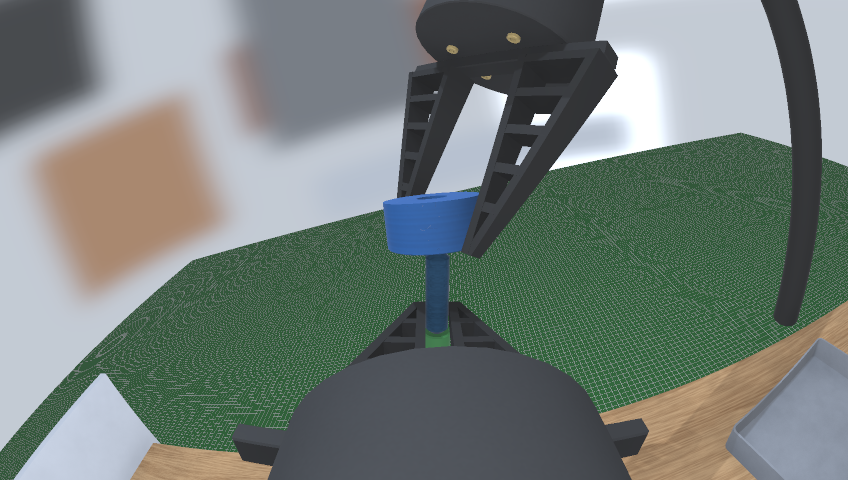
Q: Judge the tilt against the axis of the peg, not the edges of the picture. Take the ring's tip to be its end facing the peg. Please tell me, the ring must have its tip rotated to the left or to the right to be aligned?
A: To the left.

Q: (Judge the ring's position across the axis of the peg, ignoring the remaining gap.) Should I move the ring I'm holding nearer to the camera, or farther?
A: I should move it nearer.

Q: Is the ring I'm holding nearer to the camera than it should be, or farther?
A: It's farther than it should be.

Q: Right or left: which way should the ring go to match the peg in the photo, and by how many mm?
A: Right, 0.6 mm

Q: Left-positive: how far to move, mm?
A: -0.6 mm

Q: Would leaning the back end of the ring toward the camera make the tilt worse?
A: No

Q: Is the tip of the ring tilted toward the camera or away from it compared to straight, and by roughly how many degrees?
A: Toward the camera, 6°

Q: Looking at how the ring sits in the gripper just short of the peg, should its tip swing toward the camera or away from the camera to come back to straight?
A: Its tip should swing 6° away from the camera.
